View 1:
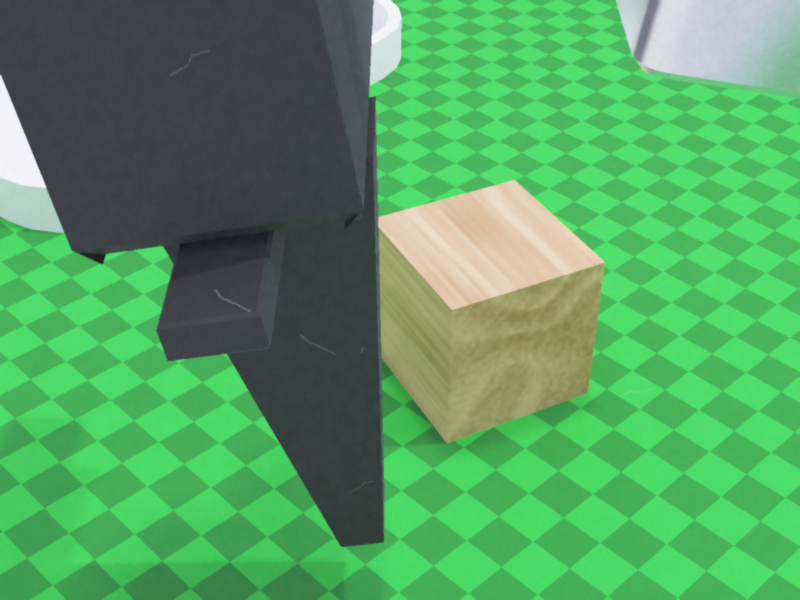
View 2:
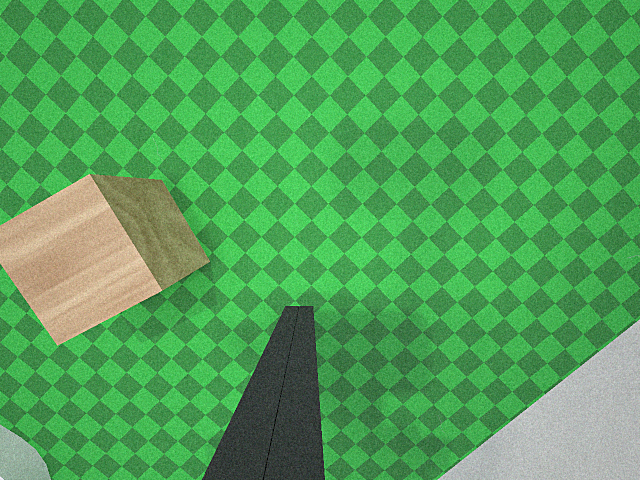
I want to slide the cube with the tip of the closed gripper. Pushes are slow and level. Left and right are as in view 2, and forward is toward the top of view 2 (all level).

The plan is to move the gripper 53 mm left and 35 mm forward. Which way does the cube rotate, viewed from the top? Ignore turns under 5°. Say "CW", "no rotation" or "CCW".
CCW
